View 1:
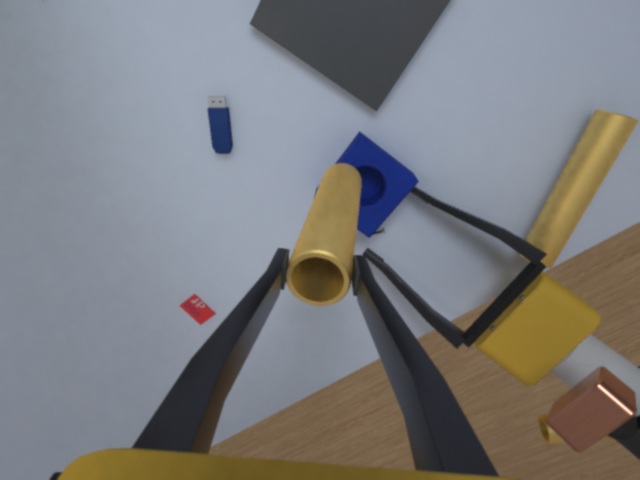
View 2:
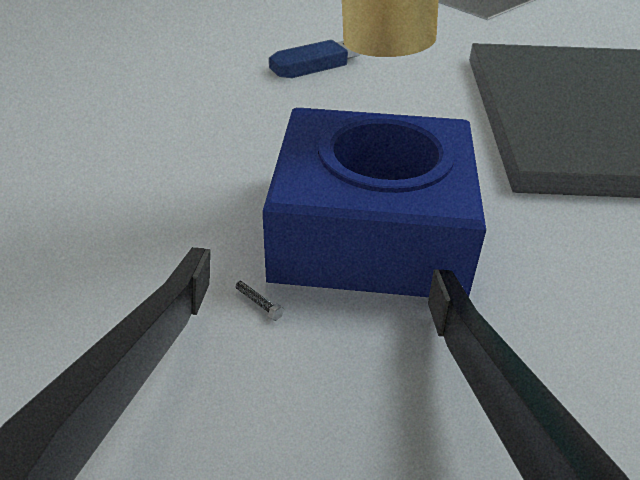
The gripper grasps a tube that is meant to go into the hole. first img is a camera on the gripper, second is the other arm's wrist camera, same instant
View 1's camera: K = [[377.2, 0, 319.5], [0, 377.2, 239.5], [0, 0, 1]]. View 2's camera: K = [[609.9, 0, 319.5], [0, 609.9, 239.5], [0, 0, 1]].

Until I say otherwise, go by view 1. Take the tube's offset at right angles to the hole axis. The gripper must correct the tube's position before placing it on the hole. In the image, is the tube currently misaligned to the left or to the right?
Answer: To the left
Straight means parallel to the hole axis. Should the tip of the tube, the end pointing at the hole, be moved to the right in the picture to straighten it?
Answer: No
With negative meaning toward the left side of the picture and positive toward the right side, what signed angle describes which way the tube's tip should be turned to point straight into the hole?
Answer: -4°
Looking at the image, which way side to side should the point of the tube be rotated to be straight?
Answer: Left
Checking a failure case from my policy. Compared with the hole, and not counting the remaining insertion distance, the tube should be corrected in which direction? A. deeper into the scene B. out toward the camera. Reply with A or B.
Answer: A
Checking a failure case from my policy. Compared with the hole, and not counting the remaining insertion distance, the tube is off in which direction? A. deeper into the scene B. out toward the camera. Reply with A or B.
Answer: B
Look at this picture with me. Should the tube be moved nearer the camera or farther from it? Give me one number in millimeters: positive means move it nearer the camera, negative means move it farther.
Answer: -13 mm
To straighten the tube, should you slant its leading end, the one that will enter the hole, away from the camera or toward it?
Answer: away
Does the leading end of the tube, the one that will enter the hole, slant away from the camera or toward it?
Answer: toward
